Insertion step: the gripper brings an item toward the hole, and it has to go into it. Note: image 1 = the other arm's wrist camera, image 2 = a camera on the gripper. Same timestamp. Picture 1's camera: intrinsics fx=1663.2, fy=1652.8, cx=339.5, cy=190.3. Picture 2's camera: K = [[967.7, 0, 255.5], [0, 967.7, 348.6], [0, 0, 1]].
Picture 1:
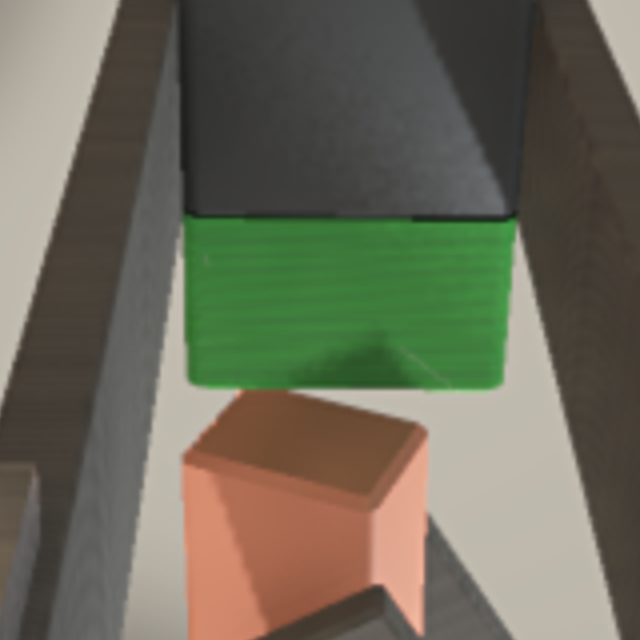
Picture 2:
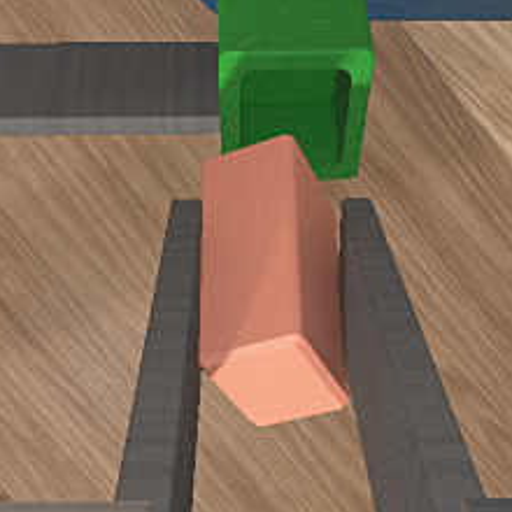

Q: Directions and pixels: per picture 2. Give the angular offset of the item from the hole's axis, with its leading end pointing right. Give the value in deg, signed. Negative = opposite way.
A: 1
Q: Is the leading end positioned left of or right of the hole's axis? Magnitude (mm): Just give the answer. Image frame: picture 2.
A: Left, 4 mm
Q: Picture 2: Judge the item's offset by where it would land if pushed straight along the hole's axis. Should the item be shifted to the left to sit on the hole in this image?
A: No
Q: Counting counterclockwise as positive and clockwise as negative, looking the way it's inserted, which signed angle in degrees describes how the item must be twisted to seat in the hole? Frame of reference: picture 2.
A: -25°
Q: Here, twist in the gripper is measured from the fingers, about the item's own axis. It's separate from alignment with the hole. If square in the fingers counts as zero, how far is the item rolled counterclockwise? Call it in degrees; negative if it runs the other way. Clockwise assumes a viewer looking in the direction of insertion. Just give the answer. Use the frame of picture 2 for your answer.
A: 25
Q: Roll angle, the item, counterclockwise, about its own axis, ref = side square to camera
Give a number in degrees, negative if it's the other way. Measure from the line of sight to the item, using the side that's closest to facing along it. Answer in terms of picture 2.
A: 22
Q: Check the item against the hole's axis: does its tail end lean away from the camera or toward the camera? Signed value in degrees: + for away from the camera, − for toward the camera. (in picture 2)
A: -1
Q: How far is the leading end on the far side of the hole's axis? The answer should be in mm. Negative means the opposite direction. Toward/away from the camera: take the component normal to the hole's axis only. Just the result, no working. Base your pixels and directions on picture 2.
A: 3
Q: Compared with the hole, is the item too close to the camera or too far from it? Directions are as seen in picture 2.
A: Too far
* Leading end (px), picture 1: [306, 435]
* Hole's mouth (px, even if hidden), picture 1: [342, 322]
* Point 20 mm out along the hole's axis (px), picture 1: [337, 508]
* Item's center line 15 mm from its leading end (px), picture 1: [306, 574]
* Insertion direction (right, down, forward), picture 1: [0.02, -0.89, -0.46]
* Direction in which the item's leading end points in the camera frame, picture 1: [0.01, -0.90, -0.44]
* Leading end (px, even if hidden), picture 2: [270, 184]
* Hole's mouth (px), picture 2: [293, 122]
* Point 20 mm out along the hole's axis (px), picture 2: [301, 230]
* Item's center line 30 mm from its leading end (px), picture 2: [275, 363]
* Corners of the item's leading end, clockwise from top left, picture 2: [207, 160], [286, 134], [328, 207], [255, 229]
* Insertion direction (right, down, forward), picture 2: [-0.04, -0.85, 0.53]
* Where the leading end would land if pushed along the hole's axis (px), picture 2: [267, 137]
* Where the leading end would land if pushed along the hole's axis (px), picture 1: [308, 345]
